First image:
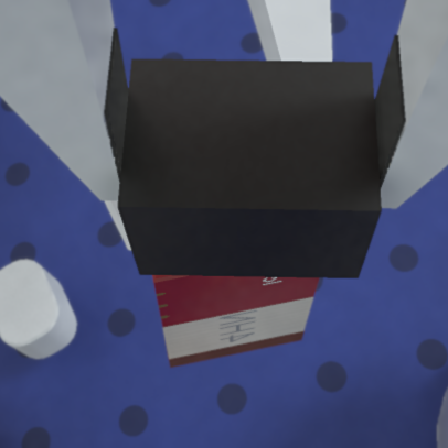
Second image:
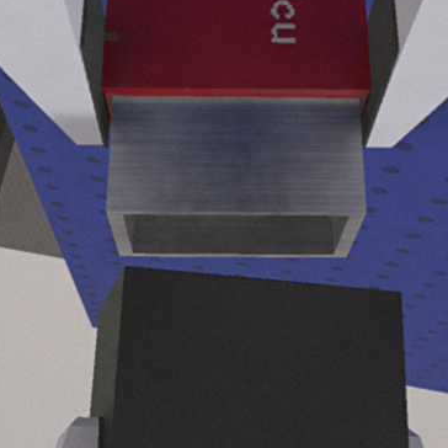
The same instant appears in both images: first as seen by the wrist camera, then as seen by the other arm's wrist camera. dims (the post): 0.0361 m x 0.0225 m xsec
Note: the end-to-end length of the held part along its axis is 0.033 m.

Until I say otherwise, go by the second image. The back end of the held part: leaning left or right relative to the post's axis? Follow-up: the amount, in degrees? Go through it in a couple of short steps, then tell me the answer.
Leading end at (242, 299)
20 mm back along its center line: (239, 435)
If it were straight, that would be at (243, 435)
The difference has a component of 3.7 px left
At about 6.8 px/mm, that's 3.7 / 6.8 = 0.5 mm
Its back end leans asin(0.5 / 20) = 1° that way, so its leading end points right
So: left, 1°

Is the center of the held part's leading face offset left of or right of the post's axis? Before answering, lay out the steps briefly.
Leading end at (242, 299), post at (234, 235)
Gap along the axis ≈ 7.0 mm
Pushed straight on, it lands at (242, 255)
Its miss has a component of 7.6 px right
Scale that way ≈ 6.48 px/mm
Offset = 7.6 / 6.48 = 1.2 mm
So: right

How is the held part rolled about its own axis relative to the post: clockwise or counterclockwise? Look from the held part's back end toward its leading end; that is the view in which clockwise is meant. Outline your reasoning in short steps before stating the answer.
Across its leading end, its midline runs from (110, 287) to (366, 310)
Matched to the post, that would run from (110, 295) to (374, 304)
So it's rolled about 13° clockwise
So: clockwise

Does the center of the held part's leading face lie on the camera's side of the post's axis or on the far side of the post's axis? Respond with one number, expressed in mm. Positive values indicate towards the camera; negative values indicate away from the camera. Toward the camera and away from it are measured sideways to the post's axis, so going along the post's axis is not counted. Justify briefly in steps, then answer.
The second image: leading end at (242, 299), post at (234, 235)
The first image: leading end at (249, 209), post at (230, 178)
Let g be the gap along the axis, d the offset away from the second image's camera, and s the offset to the right in the second image
s ≈ 1.2 mm
In the second image it looks 9.8 mm out along the axis: 0.96 g + 0.29 d = 9.8
In the first image it looks -6.1 mm out along the axis: 0.43 g - 0.87 d + 0.23 s = -6.1
Solving: g = 7.0 mm, d = 10.8 mm
So: -10.8
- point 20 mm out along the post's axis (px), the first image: (232, 132)
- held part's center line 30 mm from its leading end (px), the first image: (250, 138)
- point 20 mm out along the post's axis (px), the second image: (234, 374)
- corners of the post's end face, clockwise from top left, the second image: (106, 211), (366, 212), (346, 257), (119, 256)
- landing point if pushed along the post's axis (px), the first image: (248, 223)

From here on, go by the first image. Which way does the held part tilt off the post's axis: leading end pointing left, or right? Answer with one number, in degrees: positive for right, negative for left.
+1

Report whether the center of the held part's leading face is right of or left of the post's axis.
right

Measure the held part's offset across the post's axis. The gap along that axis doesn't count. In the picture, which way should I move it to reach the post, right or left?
left
